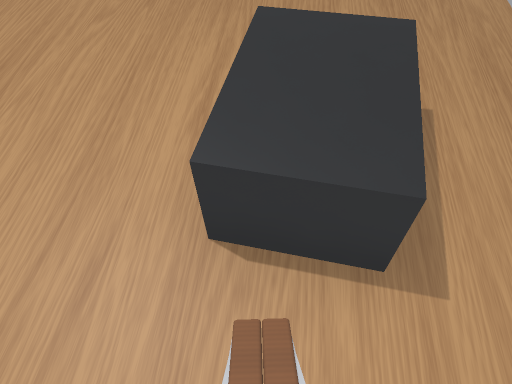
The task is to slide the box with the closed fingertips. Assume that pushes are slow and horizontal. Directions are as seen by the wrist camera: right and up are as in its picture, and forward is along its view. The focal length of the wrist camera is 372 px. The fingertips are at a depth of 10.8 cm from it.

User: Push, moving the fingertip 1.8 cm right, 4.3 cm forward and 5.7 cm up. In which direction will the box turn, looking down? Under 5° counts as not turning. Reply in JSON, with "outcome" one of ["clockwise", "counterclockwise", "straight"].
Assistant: {"outcome": "straight"}

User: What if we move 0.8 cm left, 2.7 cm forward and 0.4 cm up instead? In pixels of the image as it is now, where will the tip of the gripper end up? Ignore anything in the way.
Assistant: (239, 299)

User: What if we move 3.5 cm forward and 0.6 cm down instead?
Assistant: (260, 321)

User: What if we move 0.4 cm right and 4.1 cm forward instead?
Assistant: (270, 300)
